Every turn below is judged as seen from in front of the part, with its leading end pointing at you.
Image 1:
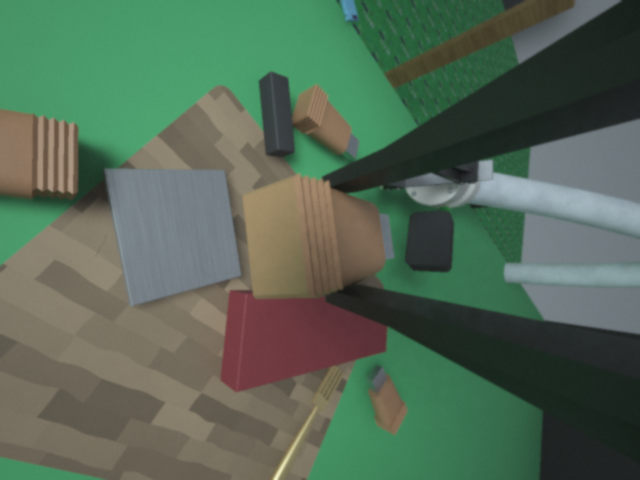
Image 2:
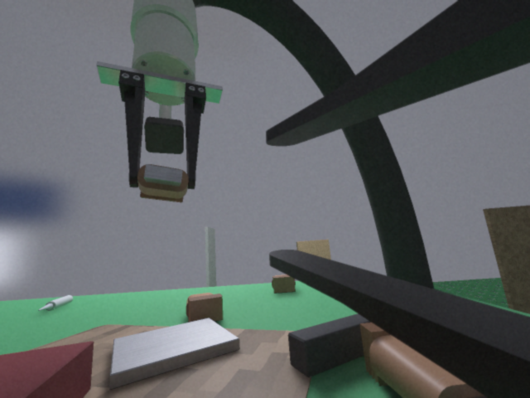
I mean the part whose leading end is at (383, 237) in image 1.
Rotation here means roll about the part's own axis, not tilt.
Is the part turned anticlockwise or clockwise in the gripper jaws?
clockwise
